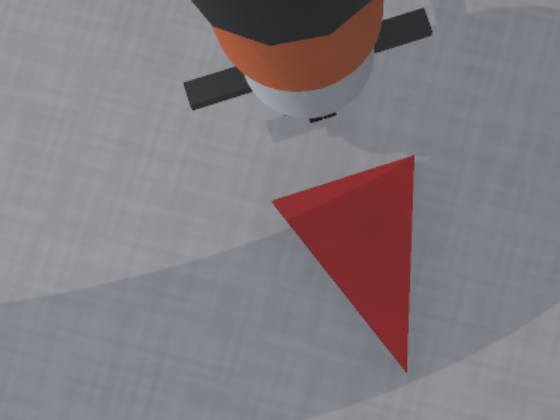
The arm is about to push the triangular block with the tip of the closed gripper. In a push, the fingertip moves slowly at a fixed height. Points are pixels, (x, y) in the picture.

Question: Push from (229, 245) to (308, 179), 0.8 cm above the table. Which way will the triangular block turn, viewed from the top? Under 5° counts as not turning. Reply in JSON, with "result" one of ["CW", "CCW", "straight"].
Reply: {"result": "CW"}
